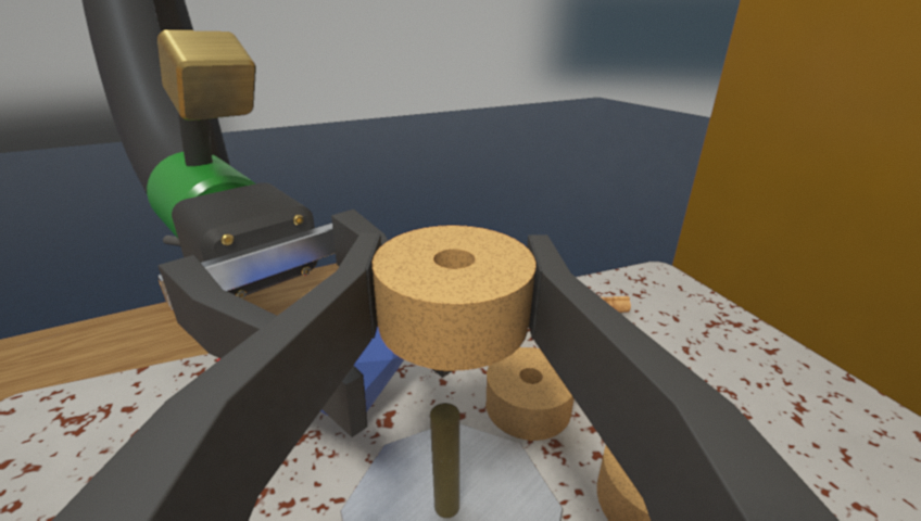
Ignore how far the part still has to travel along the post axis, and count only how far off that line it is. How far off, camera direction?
3.2 mm too close to the camera.
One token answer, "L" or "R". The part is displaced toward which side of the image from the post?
R
